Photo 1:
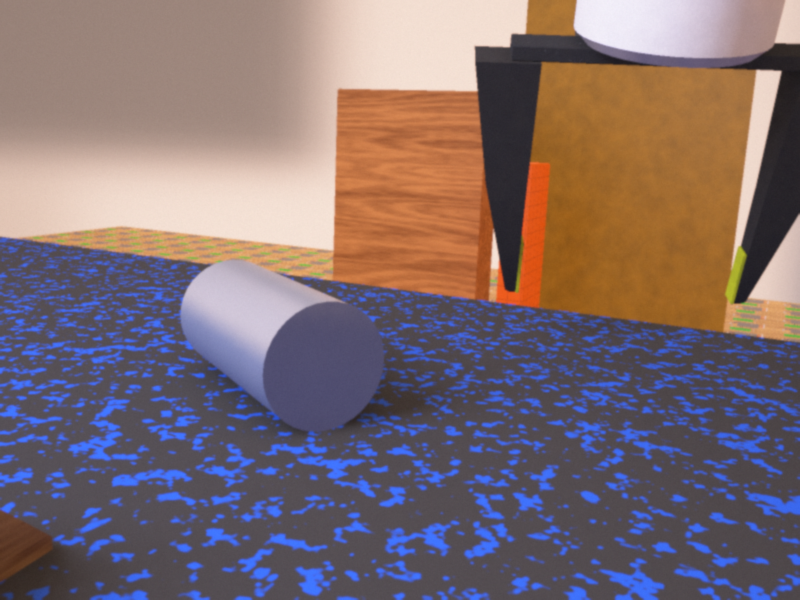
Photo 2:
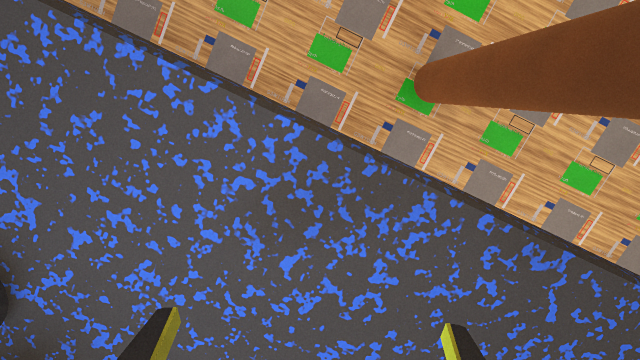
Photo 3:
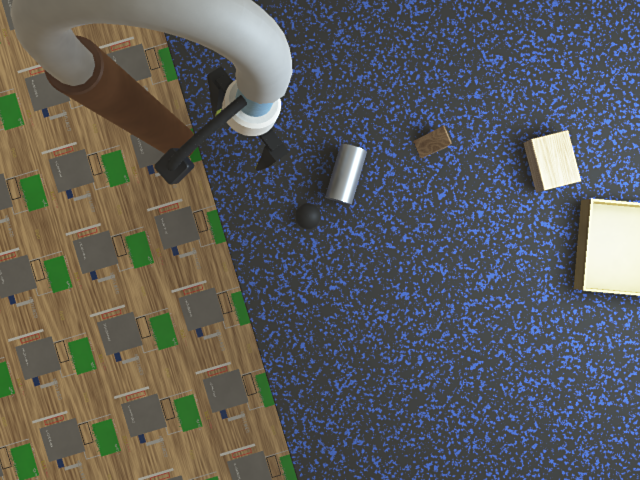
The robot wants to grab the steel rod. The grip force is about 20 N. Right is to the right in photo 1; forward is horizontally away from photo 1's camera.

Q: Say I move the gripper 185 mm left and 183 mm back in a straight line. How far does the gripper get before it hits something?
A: About 106 mm
